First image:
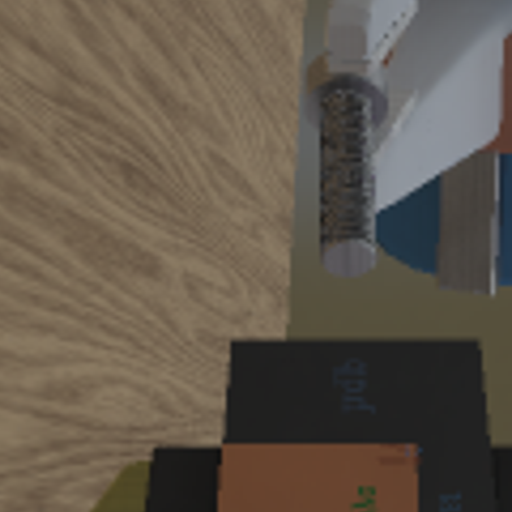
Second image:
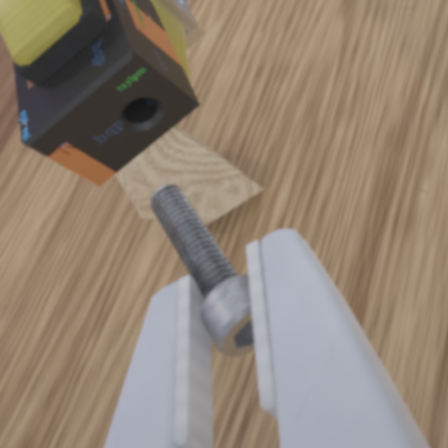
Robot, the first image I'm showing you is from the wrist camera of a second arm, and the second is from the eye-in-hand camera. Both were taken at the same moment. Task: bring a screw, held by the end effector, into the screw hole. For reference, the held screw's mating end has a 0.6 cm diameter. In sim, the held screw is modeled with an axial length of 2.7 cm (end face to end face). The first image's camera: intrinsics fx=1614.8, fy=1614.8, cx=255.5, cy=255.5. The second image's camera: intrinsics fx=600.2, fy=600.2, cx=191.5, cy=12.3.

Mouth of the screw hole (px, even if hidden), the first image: (333, 403)
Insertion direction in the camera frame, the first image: [-0.04, 0.62, -0.78]
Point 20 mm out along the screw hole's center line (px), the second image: (169, 193)
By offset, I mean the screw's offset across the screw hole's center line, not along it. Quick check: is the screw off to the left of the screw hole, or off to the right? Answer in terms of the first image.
It's off to the right.
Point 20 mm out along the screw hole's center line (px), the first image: (334, 266)
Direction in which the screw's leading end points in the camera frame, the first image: [-0.03, 0.76, -0.65]
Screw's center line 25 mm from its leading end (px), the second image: (241, 318)
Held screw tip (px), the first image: (348, 260)
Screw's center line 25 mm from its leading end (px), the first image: (345, 89)
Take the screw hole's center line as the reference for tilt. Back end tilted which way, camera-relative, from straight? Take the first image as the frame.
Toward the camera.
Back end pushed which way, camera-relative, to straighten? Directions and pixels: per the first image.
Away from the camera.
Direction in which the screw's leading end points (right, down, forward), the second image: [-0.44, -0.40, 0.80]
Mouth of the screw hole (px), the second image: (142, 114)
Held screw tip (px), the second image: (165, 197)
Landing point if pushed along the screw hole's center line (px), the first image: (348, 405)
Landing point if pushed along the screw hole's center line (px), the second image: (136, 111)
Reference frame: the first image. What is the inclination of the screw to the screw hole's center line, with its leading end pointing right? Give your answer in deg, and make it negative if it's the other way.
1
